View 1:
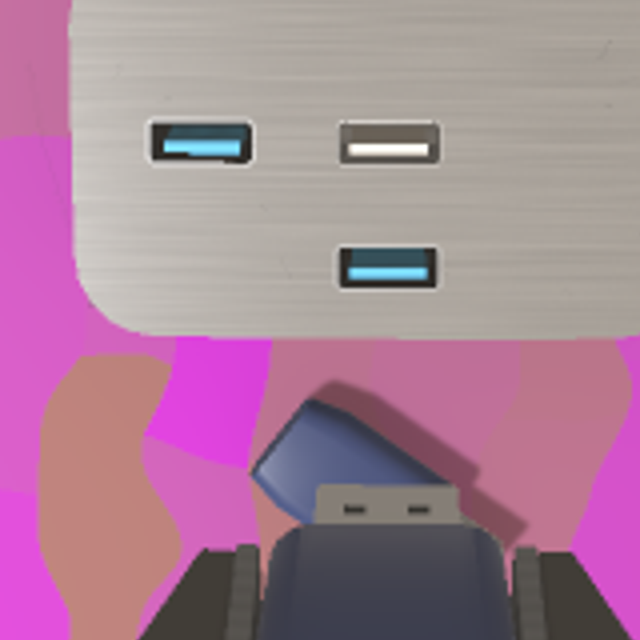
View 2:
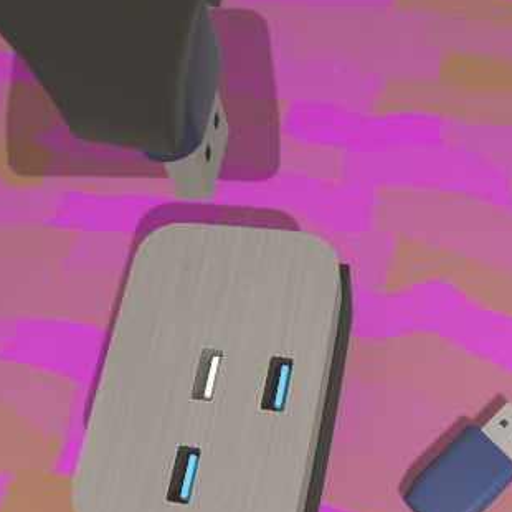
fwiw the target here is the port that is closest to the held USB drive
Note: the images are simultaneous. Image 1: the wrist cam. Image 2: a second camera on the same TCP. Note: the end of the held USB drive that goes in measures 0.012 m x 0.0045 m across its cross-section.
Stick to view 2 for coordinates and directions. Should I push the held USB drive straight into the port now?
Yes. It's lined up and straight, so push it straight in.
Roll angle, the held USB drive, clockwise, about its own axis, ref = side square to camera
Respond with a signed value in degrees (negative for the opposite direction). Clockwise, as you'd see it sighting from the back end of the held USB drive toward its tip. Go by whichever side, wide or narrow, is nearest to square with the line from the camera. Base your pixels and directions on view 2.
27
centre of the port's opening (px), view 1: [388, 268]
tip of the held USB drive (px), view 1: [387, 508]
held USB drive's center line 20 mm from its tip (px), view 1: [386, 608]
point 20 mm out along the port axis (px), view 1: [388, 313]
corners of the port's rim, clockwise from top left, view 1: [337, 247], [438, 248], [438, 288], [337, 287]
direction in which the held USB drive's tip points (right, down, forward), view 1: [0.00, -0.14, 0.99]
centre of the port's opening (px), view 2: [277, 383]
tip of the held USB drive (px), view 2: [204, 163]
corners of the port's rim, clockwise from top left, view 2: [270, 355], [293, 358], [283, 412], [259, 409]
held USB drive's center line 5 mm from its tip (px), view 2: [196, 139]
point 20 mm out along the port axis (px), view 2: [265, 345]
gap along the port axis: 78 mm
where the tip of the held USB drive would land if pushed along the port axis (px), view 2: [278, 383]
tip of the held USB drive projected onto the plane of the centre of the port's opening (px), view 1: [387, 269]
